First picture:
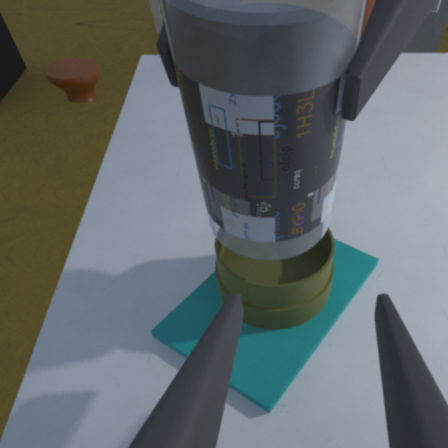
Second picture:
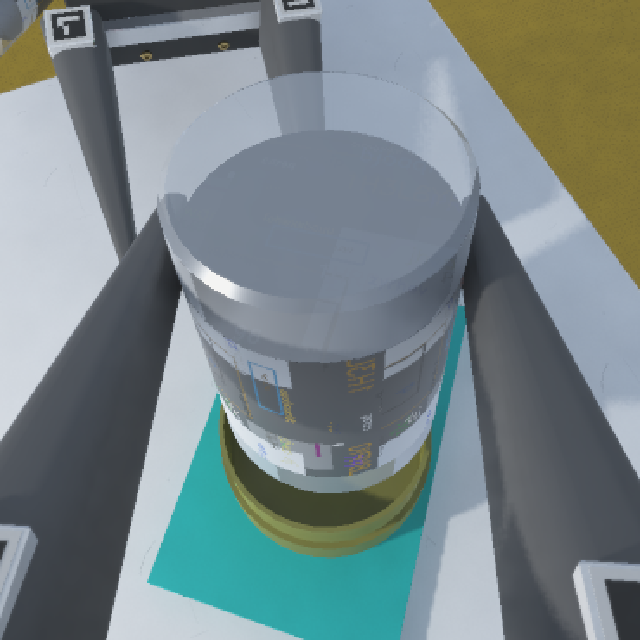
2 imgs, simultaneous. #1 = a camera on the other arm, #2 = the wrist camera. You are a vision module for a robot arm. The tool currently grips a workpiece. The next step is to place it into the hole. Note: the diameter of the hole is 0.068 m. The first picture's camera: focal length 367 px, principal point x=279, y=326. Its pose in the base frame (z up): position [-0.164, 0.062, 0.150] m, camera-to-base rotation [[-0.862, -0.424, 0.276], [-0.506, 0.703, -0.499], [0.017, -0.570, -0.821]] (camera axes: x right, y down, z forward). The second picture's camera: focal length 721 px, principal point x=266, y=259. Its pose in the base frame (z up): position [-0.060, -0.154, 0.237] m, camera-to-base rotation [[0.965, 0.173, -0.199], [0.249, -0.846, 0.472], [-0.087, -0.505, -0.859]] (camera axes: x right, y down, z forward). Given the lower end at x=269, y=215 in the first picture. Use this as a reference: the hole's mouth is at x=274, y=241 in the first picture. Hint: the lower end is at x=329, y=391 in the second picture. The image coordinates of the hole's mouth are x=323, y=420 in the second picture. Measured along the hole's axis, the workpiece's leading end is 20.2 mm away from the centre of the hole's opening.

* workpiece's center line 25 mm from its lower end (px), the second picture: x=326, y=353
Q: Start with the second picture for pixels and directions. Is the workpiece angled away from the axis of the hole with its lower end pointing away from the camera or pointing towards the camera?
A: towards
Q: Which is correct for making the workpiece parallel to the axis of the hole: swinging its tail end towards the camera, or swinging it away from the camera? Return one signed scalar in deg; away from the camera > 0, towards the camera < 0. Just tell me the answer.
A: -6
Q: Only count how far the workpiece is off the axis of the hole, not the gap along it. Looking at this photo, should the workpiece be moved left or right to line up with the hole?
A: It should be moved left.
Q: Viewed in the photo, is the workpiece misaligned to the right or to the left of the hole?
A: Right
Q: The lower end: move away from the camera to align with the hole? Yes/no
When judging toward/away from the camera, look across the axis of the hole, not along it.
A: no
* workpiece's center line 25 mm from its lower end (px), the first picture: x=268, y=177
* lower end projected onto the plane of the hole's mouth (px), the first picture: x=269, y=243
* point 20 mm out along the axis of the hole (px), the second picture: x=322, y=400
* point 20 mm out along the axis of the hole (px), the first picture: x=275, y=213
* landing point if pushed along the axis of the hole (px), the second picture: x=330, y=412
